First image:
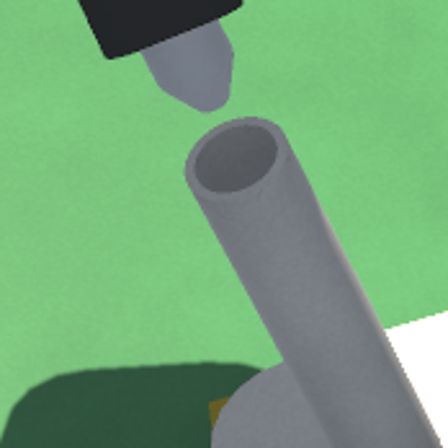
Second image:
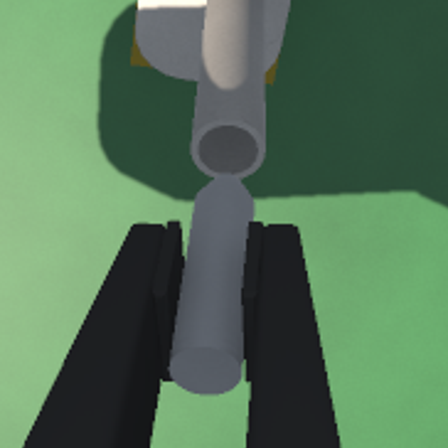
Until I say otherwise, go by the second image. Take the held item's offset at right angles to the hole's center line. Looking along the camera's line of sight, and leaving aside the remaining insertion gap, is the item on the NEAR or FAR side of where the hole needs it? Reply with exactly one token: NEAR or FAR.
NEAR
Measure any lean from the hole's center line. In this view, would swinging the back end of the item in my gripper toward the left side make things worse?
Yes
